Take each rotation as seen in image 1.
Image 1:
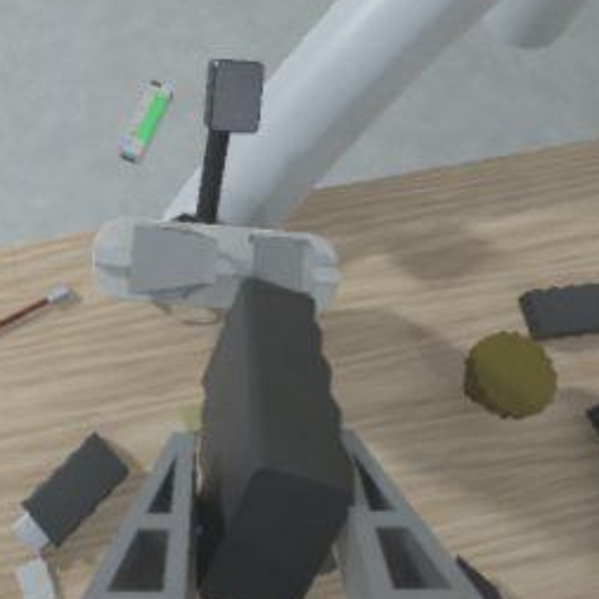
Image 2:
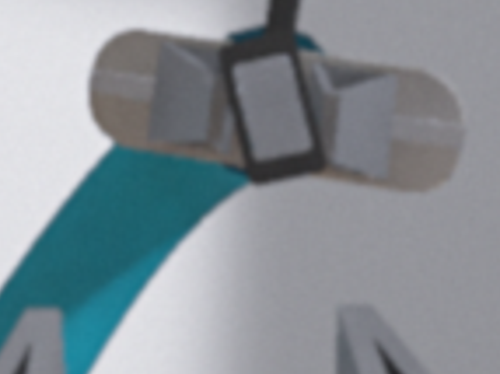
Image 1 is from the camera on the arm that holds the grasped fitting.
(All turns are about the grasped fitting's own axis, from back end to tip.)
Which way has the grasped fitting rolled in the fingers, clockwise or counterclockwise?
Clockwise
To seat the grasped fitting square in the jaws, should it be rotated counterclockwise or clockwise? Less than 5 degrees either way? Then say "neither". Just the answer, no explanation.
Counterclockwise
